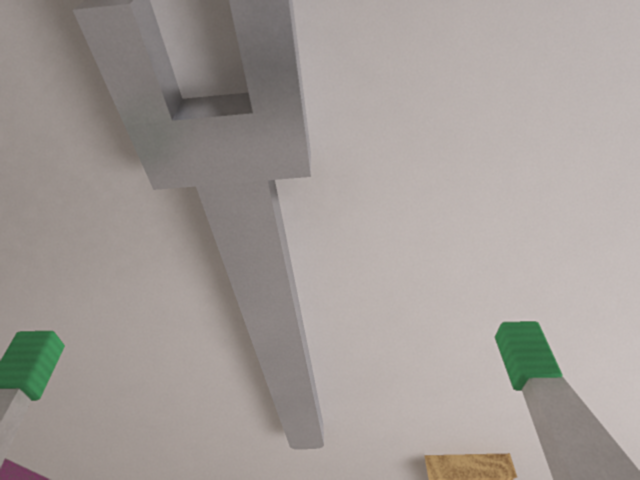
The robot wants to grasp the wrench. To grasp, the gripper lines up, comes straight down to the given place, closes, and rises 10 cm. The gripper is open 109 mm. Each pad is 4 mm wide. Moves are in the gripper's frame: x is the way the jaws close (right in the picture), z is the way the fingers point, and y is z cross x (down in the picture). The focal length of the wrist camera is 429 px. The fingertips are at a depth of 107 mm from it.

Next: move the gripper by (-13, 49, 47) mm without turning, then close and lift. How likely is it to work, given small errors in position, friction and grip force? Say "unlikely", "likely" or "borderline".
borderline
